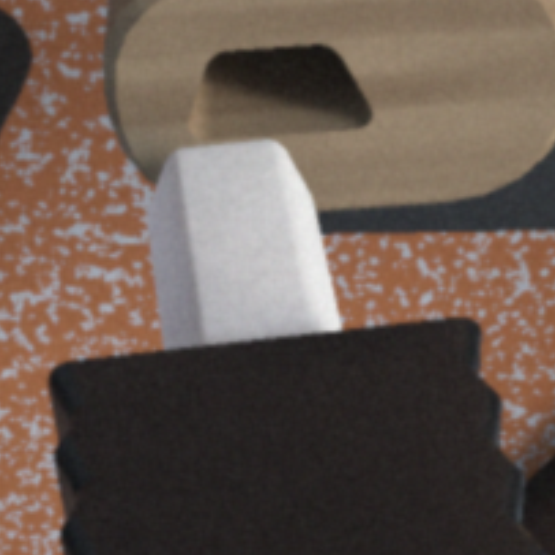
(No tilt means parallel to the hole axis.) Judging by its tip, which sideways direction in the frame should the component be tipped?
Right
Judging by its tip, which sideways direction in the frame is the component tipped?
Left
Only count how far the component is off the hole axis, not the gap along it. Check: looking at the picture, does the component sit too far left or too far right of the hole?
Too far left
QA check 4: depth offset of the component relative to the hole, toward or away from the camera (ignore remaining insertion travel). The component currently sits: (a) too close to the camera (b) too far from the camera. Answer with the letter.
b
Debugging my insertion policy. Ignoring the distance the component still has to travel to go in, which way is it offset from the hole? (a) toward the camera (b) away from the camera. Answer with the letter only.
b
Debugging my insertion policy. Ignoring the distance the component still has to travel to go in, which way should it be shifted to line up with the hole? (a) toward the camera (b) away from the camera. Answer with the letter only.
a
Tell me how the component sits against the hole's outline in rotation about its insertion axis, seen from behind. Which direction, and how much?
Clockwise, 3.3 degrees
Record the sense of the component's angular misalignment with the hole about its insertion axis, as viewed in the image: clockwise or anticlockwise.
clockwise
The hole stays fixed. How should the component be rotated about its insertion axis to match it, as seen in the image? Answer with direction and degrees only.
counterclockwise 3.3 degrees
